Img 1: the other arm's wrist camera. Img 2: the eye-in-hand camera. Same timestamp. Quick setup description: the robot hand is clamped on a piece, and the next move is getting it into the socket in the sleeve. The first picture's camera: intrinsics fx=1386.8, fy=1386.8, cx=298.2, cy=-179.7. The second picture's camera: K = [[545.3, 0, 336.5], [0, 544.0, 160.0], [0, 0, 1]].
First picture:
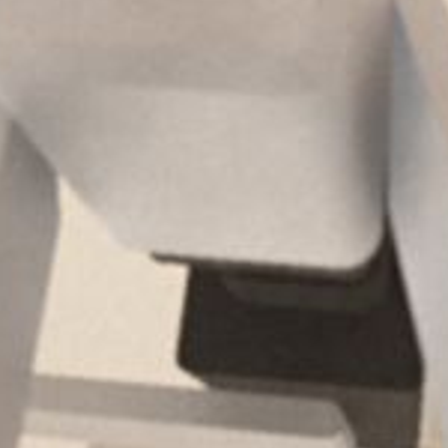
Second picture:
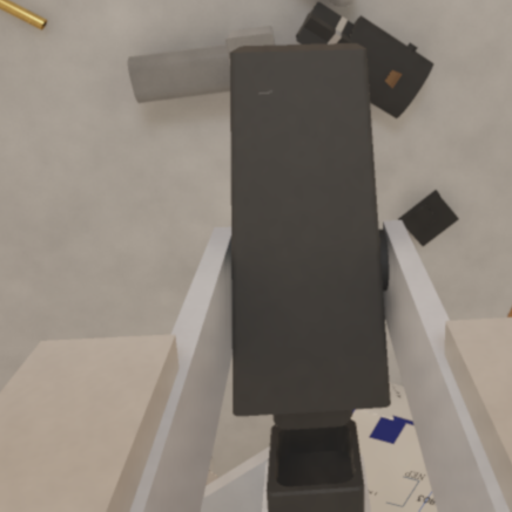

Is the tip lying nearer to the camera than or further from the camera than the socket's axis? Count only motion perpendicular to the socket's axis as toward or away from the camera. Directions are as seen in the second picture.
further
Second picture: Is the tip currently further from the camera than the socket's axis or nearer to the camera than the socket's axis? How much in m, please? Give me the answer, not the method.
0.0018 m further
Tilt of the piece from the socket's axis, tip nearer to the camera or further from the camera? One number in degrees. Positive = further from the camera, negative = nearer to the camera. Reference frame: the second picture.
0
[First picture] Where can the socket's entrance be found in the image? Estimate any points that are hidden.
(268, 162)
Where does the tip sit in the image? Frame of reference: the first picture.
(304, 203)
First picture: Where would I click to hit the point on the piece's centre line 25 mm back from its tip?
(330, 281)
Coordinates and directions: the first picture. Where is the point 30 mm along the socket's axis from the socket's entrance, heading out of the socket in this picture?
(308, 265)
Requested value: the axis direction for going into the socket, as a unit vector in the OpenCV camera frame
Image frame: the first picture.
[-0.11, -0.54, -0.84]
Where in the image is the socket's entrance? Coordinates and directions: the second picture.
(314, 453)
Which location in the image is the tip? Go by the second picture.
(312, 401)
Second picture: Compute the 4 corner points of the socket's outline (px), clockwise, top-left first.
(277, 427), (349, 422), (356, 482), (274, 487)
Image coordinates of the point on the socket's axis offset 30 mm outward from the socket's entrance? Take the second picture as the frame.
(309, 310)
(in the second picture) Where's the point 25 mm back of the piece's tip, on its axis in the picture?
(307, 279)
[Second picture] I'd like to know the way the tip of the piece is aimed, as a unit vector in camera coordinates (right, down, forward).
[0.02, 0.96, 0.26]
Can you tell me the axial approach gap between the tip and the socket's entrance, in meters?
0.0099
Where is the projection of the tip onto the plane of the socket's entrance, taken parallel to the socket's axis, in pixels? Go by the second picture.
(314, 445)
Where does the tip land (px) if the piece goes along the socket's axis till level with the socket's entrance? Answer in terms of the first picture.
(291, 164)
